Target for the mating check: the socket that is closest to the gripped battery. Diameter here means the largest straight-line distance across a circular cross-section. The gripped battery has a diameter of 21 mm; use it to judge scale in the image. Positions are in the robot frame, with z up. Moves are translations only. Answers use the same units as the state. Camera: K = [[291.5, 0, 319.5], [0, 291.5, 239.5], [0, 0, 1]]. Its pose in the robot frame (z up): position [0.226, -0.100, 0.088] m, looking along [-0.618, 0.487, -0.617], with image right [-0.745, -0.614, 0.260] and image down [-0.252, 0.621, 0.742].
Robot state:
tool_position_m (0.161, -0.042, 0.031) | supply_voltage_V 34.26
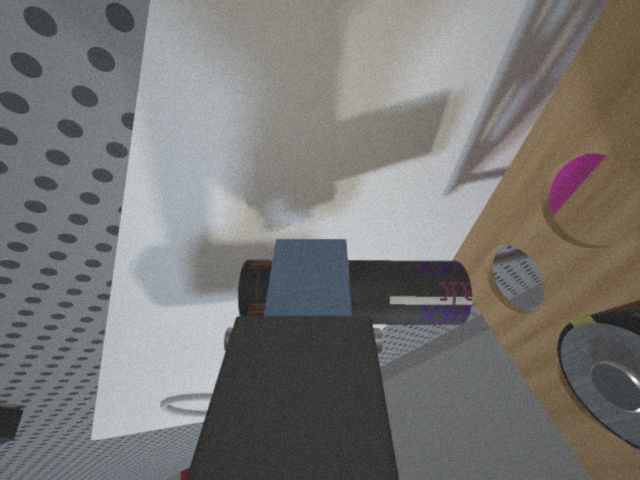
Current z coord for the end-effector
0.031
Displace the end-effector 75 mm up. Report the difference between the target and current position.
(0.000, 0.000, 0.075)
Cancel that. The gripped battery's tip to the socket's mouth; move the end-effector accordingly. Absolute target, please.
(0.146, -0.055, 0.032)
